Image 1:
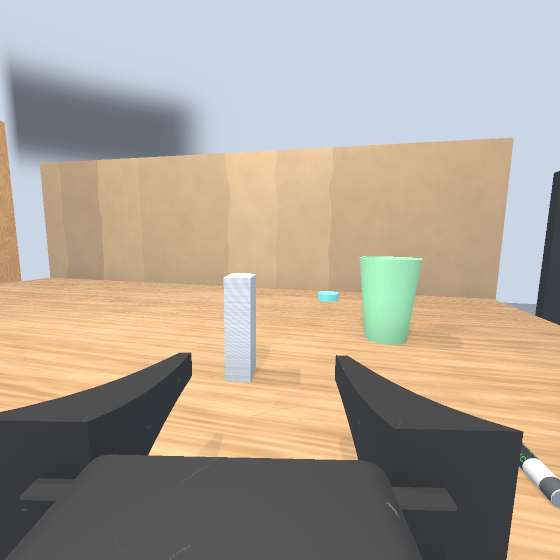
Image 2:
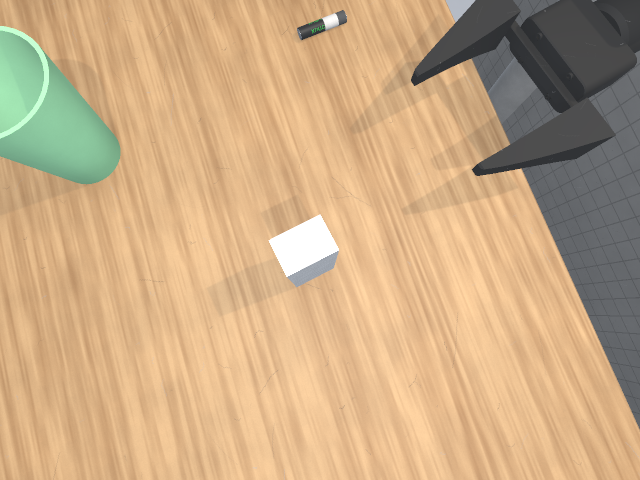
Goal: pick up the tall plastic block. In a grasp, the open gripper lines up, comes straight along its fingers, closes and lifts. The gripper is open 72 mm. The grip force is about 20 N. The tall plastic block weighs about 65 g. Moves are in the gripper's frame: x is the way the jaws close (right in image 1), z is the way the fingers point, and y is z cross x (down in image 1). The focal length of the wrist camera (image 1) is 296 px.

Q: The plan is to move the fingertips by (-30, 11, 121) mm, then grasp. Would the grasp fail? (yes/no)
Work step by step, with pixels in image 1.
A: Open fingertips: (200, 320) and (279, 321)
Their height above the table: 53 mm
Way in: clear.
The fingers overlap it by 13 mm from their tips.
Width at the pads: 23 mm
Once gripped, the pads press on it head-on.
Weight: about 65 g
Center of mass: (241, 325)
The pads can hold that.
Answer: no

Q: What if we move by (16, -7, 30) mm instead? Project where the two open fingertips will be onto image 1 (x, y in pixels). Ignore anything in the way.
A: (232, 332) and (353, 334)

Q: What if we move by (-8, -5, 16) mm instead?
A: (185, 344) and (315, 346)

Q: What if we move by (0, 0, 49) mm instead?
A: (214, 333) and (322, 335)

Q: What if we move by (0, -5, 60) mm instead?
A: (218, 321) and (321, 323)

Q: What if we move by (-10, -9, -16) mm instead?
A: (157, 359) and (318, 362)

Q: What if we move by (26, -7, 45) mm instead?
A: (252, 326) and (363, 327)

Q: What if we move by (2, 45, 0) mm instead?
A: (197, 446) and (335, 449)
